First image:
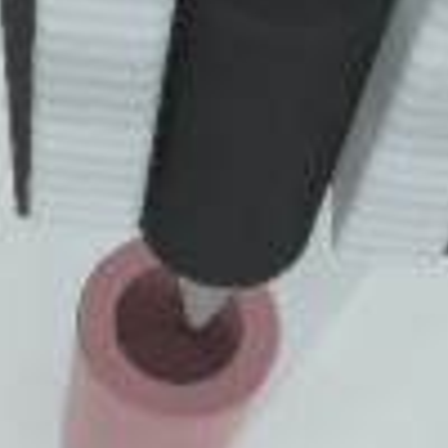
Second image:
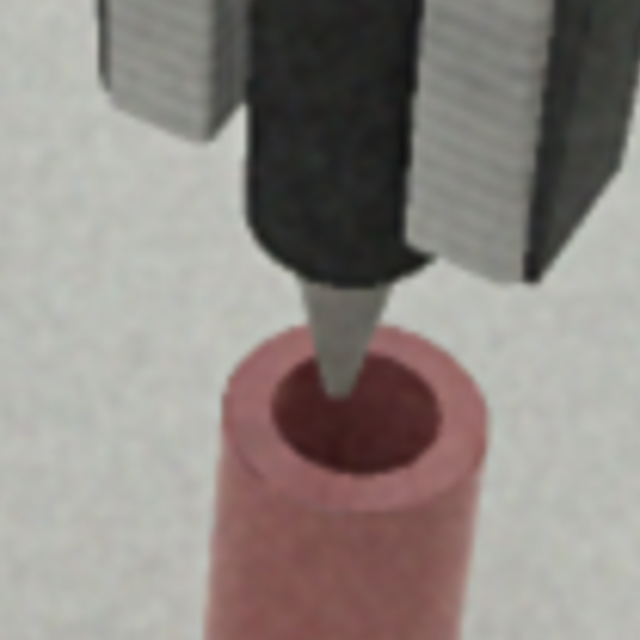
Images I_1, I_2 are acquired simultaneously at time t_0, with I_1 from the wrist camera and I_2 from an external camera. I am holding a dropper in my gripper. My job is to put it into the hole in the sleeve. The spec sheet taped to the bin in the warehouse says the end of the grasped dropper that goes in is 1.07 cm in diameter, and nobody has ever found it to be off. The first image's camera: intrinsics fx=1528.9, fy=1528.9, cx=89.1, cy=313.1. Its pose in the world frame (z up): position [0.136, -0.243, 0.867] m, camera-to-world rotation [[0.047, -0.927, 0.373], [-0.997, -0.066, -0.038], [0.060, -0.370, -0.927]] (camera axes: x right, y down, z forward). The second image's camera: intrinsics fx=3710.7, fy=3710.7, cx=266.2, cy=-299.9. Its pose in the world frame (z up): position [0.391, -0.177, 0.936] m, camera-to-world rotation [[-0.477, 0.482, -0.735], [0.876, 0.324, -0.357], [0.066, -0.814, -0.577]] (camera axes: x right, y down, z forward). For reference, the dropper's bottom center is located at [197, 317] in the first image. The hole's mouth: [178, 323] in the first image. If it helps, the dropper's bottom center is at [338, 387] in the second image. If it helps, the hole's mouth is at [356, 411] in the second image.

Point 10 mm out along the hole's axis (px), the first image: [190, 286]
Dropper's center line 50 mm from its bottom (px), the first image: [273, 17]
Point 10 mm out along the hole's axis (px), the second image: [366, 322]
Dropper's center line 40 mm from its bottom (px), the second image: [361, 38]
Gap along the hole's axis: 1.9 mm
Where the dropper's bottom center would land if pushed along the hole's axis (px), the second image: [336, 403]
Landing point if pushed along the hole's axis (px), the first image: [195, 323]

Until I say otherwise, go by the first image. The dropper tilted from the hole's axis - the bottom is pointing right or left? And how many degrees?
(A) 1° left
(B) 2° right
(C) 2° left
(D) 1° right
B

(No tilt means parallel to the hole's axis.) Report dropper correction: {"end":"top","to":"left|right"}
{"end":"top","to":"right"}

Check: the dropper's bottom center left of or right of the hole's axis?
Right

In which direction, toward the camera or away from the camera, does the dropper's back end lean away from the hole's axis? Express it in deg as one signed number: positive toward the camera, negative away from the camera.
-5

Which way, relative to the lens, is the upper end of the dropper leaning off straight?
Away from the lens

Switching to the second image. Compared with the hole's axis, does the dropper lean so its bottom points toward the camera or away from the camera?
Away
